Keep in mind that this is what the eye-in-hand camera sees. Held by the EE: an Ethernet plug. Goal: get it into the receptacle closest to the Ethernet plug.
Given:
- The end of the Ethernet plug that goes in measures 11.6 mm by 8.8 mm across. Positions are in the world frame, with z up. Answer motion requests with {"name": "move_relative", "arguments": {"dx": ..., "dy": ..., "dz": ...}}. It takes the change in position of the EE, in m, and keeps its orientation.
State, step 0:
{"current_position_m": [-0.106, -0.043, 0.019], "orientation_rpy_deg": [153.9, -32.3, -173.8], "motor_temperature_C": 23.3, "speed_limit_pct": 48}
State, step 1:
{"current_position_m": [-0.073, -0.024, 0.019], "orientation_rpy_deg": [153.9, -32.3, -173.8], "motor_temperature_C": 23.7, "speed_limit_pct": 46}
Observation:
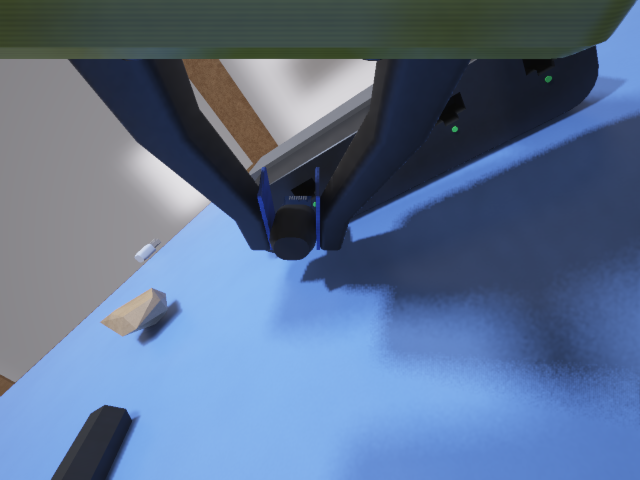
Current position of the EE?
[-0.073, -0.024, 0.019]

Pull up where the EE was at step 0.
[-0.106, -0.043, 0.019]
